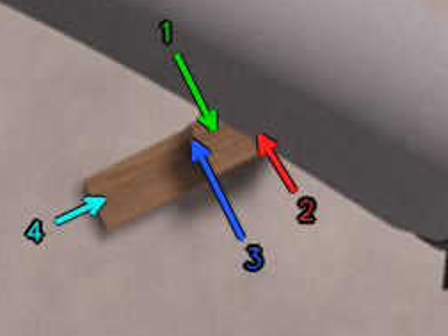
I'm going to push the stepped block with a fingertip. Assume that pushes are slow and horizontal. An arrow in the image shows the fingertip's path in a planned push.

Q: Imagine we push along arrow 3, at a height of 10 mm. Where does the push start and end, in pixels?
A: From (241, 237) to (194, 143)

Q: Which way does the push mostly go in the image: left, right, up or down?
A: up

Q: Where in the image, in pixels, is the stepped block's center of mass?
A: (212, 146)

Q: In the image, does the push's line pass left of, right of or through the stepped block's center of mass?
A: Left of it

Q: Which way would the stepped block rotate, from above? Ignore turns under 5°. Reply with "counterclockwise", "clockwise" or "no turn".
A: clockwise
